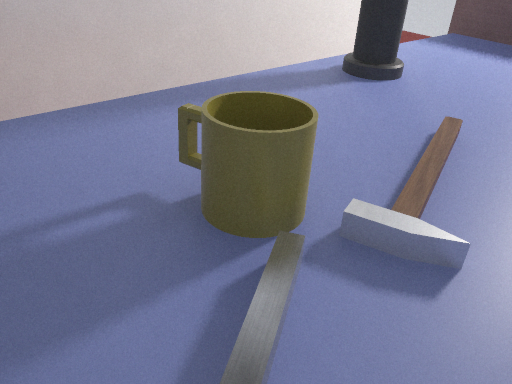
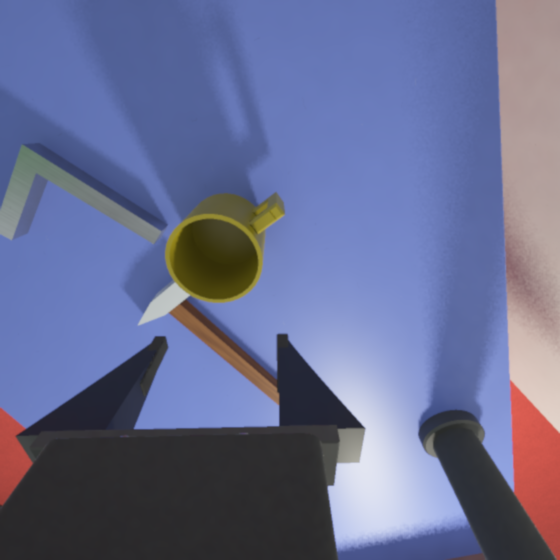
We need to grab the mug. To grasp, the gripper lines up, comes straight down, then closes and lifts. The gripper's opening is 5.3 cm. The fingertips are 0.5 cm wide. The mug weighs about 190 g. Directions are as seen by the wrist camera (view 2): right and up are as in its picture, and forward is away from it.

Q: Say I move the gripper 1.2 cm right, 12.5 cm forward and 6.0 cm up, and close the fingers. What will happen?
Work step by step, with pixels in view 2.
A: Open fingertips: (232, 247) and (291, 246)
Their height above the table: 4.4 cm
Way in: clear.
The fingers overlap it by 3.3 cm from their tips.
Width at the pads: 0.3 cm
Once gripped, the pads press on it head-on.
Weight: about 190 g
Center of mass: (227, 238), 3.2 cm horizontally from the middle of where it's gripped
The pads can hold that.
Answer: It's held firmly, and lifts cleanly.

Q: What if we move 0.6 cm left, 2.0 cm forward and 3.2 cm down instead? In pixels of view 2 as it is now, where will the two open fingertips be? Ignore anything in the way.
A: (170, 392) and (267, 390)

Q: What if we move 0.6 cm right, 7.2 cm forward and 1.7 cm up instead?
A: (213, 298) and (286, 296)

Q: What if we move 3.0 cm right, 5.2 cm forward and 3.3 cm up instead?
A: (243, 274) and (323, 273)

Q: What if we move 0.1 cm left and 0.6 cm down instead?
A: (166, 353) and (275, 351)

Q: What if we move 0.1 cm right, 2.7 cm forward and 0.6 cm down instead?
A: (187, 343) and (279, 341)

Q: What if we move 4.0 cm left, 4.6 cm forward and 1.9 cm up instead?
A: (131, 296) and (214, 295)

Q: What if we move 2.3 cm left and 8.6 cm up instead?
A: (120, 165) and (229, 163)

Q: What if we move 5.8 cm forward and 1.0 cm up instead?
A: (199, 309) and (277, 308)
